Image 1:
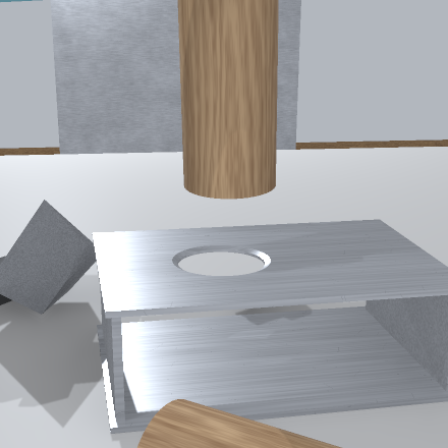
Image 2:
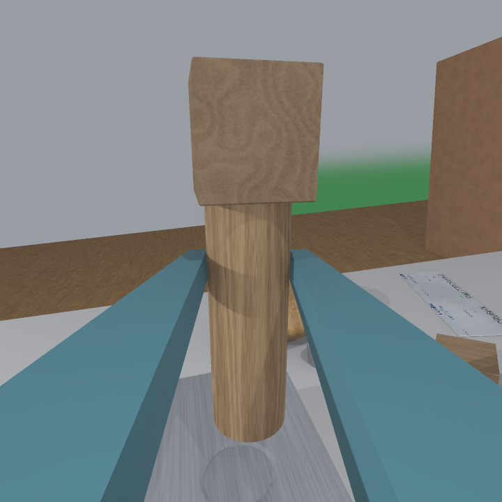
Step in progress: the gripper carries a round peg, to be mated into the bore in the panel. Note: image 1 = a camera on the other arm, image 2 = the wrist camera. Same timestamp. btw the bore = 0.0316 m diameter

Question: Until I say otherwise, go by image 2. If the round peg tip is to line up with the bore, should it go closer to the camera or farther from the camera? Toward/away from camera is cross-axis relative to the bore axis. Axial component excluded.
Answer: Closer
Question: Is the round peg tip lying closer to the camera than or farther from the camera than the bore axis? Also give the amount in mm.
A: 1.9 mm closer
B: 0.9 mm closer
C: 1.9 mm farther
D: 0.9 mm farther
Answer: C
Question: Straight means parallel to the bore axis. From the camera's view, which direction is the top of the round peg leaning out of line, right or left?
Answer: Right
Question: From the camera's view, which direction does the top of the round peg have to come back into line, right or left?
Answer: Left
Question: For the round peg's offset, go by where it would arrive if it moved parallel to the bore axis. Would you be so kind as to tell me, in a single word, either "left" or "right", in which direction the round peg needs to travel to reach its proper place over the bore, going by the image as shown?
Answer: left
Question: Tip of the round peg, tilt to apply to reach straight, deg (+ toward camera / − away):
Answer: 2°
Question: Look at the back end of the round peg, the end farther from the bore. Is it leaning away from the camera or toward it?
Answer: Toward it
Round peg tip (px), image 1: (229, 184)
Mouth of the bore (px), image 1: (221, 259)
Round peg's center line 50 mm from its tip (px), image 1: (228, 31)
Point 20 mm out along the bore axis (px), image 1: (221, 205)
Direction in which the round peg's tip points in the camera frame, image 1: [0.01, 0.91, 0.41]
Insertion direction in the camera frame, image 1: [-0.01, 0.94, 0.34]
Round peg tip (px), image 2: (249, 412)
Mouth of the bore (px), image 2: (237, 471)
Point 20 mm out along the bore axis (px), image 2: (233, 436)
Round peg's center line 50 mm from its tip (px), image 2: (248, 310)
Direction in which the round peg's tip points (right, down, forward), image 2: [0.00, 0.95, 0.30]
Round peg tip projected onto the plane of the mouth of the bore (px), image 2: (254, 465)
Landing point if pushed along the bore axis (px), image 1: (229, 266)
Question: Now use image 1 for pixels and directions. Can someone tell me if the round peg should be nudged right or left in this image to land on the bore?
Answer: It should be nudged left.
